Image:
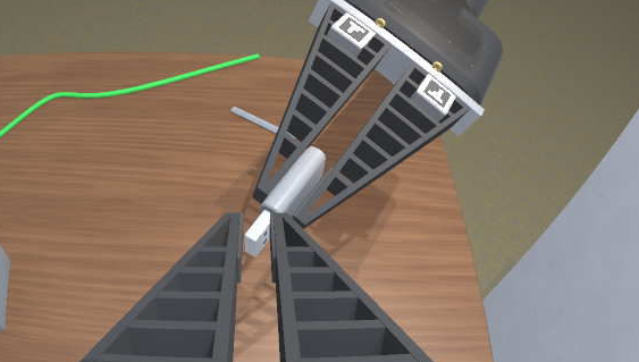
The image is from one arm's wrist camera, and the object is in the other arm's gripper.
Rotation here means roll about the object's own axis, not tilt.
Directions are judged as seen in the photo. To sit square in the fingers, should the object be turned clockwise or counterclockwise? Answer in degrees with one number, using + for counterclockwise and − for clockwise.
-17
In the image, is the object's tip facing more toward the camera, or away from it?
Toward
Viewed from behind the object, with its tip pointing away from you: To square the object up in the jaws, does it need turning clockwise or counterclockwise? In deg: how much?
17° counterclockwise
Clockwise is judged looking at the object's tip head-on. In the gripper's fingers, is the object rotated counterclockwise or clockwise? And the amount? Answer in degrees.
17° counterclockwise
